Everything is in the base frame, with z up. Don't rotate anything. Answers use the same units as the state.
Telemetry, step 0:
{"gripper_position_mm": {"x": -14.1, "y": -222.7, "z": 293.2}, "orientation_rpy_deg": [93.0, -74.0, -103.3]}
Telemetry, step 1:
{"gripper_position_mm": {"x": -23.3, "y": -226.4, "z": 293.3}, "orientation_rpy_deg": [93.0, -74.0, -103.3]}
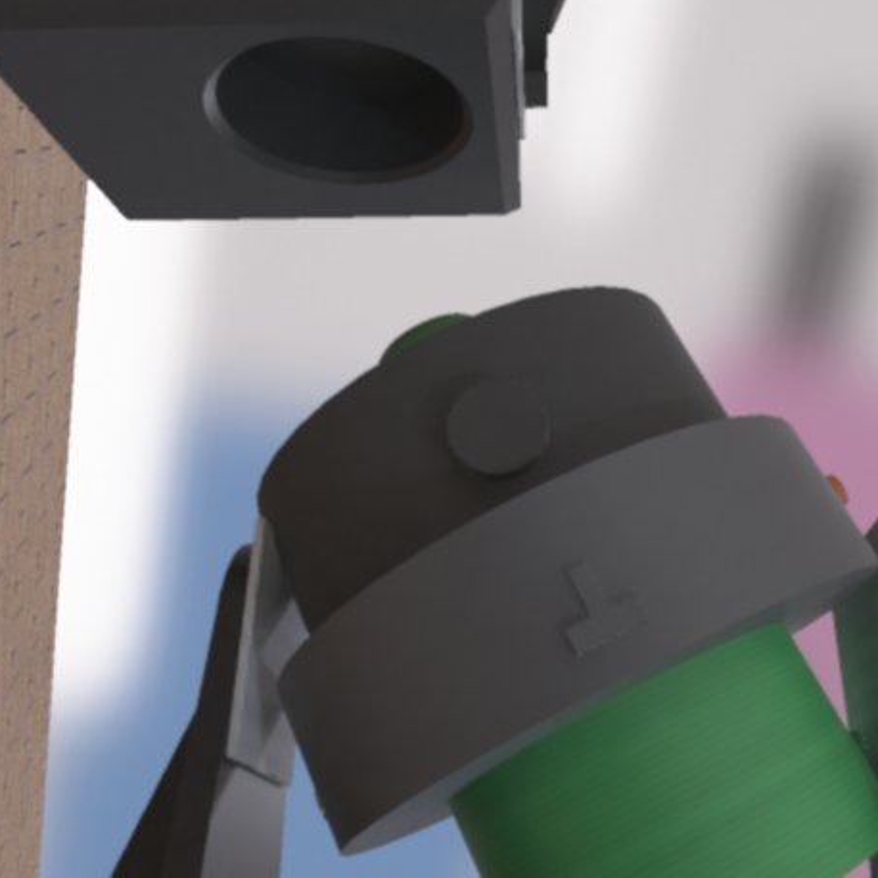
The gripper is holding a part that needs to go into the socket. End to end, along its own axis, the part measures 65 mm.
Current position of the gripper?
{"x": -23.3, "y": -226.4, "z": 293.3}
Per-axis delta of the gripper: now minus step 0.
{"x": -9.2, "y": -3.7, "z": 0.1}
